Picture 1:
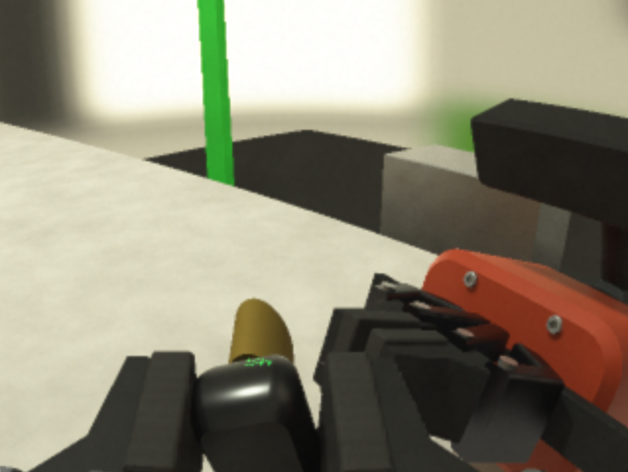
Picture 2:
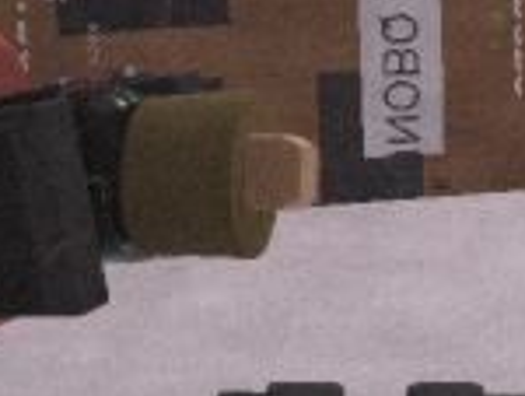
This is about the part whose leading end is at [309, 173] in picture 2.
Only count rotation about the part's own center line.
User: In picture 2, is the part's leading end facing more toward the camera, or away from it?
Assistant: Toward
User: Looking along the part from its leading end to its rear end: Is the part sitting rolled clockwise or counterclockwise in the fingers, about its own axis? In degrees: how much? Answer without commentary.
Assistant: Clockwise, 17 deg
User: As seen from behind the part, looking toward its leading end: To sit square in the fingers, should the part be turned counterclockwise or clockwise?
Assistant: Clockwise
